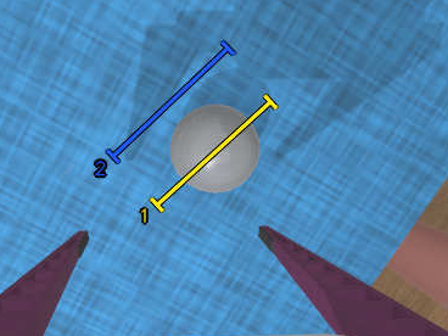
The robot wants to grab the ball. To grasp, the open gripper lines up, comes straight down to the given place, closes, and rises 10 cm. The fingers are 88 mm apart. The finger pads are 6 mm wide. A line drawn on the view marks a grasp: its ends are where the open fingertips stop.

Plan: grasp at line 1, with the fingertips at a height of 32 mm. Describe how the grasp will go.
It's held firmly, and lifts cleanly.
